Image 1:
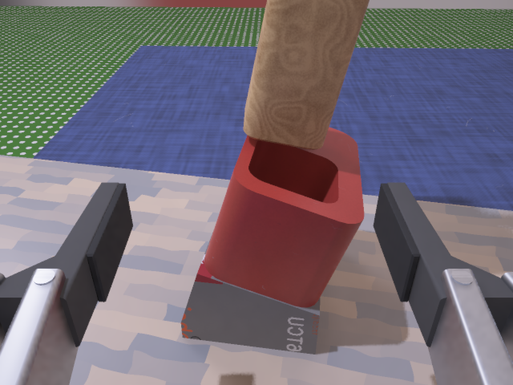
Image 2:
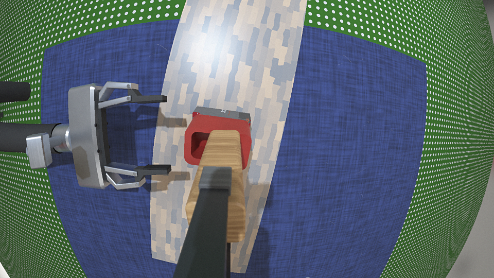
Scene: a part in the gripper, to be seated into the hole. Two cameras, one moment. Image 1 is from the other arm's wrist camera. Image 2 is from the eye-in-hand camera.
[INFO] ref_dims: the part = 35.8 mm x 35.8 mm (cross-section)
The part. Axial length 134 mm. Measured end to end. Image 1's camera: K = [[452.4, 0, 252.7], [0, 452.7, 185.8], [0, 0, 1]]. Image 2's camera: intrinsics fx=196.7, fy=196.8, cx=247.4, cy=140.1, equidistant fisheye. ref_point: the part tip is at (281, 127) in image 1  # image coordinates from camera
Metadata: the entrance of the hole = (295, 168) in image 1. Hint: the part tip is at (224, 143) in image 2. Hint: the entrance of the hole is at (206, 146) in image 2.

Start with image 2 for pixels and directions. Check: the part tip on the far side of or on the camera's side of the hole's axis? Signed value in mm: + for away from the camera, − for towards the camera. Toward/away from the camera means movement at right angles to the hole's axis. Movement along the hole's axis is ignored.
-12.4
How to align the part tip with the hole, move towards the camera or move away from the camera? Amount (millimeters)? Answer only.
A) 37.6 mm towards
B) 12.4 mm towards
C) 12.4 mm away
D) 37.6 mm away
C
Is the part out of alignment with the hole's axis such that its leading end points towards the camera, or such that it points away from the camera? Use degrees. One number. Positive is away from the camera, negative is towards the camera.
6
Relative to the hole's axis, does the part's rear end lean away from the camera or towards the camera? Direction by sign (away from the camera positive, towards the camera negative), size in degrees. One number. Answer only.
-6
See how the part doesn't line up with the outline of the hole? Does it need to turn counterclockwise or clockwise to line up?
clockwise
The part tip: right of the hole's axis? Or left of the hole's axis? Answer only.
right
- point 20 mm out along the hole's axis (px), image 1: (312, 127)
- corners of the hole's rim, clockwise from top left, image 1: (259, 134), (338, 162), (338, 208), (245, 175)
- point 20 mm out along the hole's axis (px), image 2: (203, 155)
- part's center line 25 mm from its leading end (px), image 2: (223, 152)
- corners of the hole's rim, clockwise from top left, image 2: (191, 131), (222, 135), (219, 161), (190, 157)
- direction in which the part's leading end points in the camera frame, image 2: [-0.06, -0.36, 0.93]
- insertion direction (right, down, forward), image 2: [-0.05, -0.45, 0.89]
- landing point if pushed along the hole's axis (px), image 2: (225, 141)
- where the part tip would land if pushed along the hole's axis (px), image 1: (278, 137)
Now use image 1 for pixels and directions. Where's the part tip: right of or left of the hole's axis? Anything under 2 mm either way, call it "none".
left
